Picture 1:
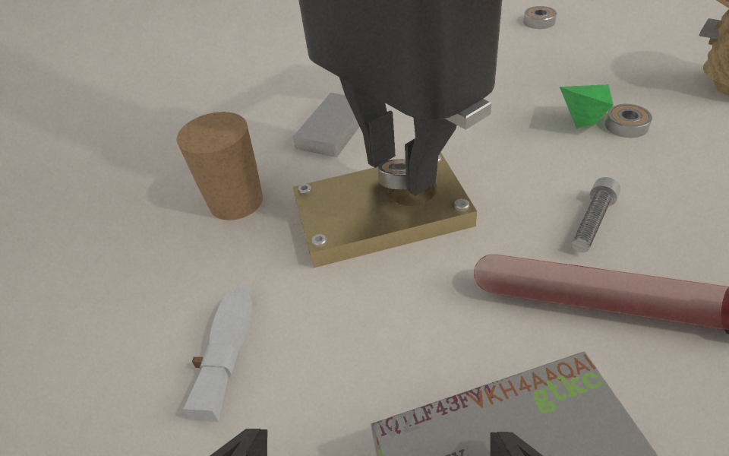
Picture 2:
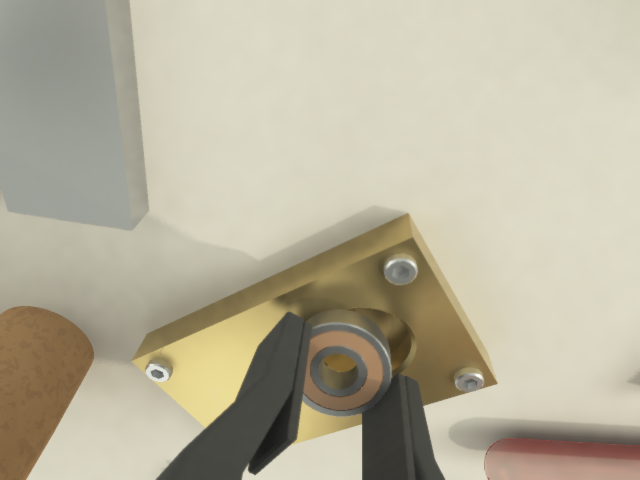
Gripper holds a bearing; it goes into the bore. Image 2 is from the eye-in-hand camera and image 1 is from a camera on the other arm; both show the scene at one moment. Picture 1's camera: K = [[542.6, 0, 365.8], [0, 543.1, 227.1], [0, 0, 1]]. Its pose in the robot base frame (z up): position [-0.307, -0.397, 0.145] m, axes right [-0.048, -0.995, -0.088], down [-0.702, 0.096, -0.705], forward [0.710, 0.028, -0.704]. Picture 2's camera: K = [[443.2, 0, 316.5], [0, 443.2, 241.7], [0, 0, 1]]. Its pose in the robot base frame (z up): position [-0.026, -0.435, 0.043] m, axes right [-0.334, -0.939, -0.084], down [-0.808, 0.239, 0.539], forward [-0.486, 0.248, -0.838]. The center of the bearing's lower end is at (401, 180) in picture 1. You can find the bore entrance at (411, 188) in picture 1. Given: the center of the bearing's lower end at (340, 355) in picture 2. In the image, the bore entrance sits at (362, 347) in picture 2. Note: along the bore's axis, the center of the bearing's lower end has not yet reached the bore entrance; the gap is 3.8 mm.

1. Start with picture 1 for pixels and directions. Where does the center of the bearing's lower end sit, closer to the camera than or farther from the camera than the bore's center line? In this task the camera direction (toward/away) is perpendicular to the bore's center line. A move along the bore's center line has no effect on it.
farther

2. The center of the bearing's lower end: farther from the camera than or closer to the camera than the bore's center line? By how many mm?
farther, 2.2 mm

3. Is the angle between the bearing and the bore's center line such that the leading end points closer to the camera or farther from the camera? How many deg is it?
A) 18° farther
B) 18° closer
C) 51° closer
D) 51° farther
B

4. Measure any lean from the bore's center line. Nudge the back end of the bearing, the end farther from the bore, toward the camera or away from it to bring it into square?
Toward the camera

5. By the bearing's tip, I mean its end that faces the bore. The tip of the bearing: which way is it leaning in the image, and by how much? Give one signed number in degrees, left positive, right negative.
3°

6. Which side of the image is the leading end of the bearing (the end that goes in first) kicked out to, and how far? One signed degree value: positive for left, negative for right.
3°
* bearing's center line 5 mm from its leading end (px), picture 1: (401, 170)
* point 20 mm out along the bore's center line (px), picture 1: (410, 156)
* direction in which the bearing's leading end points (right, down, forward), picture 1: [0.03, 0.89, 0.45]
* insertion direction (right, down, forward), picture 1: [0.09, 0.71, 0.70]
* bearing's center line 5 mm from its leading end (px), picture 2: (339, 366)
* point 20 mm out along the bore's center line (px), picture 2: (362, 419)
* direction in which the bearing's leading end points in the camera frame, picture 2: [0.11, -0.25, 0.96]
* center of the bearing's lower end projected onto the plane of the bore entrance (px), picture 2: (341, 343)
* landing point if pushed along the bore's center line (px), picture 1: (401, 186)

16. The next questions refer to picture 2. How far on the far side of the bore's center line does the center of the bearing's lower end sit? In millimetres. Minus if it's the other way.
-1.0

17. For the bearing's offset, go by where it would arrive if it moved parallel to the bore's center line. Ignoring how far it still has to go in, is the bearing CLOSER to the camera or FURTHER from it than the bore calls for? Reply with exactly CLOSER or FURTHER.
CLOSER
